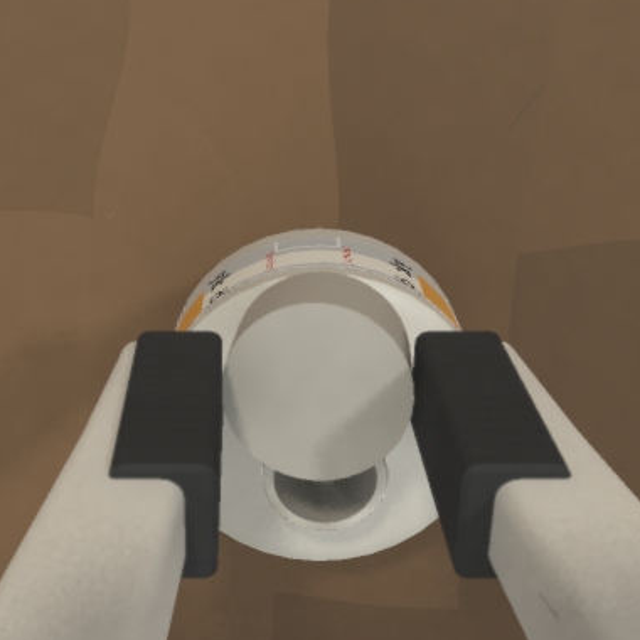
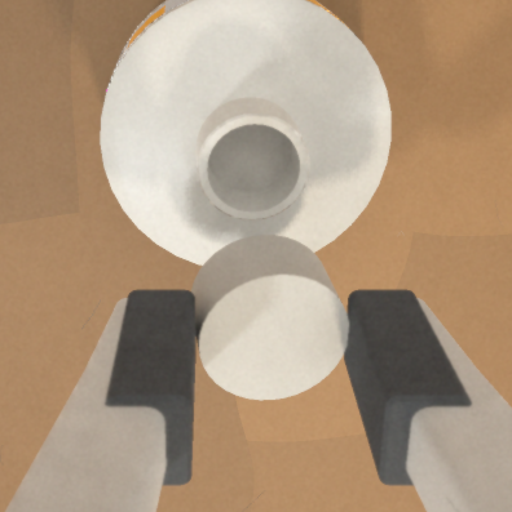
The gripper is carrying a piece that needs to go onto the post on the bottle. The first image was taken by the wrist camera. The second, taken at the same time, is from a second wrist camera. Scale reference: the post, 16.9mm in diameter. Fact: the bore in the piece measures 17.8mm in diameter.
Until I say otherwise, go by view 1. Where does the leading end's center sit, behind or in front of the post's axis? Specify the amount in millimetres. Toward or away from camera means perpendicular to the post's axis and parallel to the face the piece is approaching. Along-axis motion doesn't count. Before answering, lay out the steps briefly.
View 1: leading end at [321, 354], post at [325, 479]
View 2: leading end at [259, 295], post at [253, 169]
Let g be the gap along the axis, d the offset away from view 1's camera, and s the offset to the right in view 1
s ≈ 0.9 mm
In view 1 it looks -15.1 mm out along the axis: 0.55 g + 0.84 d - 0.01 s = -15.1
In view 2 it looks 19.2 mm out along the axis: 0.34 g - 0.93 d - 0.14 s = 19.2
Solving: g = 2.8 mm, d = -19.8 mm
So: In front, 19.8 mm
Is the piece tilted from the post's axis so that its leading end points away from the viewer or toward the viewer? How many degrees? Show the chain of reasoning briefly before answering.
Leading end at [321, 354]
10 mm back along its center line: [317, 387]
If it were straight, that would be at [325, 393]
The difference has a component of 6.5 px toward the viewer
At about 7.76 px/mm, that's 6.5 / 7.76 = 0.8 mm
Its rear end leans asin(0.8 / 10) = 5° that way, so its leading end points away from the viewer
So: Away, 5 degrees
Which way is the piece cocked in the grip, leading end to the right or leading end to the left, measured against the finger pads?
Right
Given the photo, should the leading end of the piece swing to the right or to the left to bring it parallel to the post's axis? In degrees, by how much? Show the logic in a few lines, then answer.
Leading end at [321, 354]
10 mm back along its center line: [317, 387]
If it were straight, that would be at [325, 393]
The difference has a component of 7.4 px to the left
At about 8.75 px/mm, that's 7.4 / 8.75 = 0.8 mm
Its rear end leans asin(0.8 / 10) = 5° that way, so its leading end points to the right
So: Left, 5 degrees
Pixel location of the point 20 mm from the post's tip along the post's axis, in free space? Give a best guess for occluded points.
[333, 577]
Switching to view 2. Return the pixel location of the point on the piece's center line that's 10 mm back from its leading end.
[272, 332]
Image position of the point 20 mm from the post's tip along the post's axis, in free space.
[266, 221]
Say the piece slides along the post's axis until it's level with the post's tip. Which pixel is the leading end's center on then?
[258, 287]
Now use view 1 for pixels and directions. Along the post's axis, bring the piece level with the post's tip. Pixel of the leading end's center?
[320, 345]
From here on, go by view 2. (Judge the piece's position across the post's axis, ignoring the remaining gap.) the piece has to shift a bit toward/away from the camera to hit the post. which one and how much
toward, 19.6 mm
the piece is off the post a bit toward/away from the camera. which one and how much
away, 19.6 mm
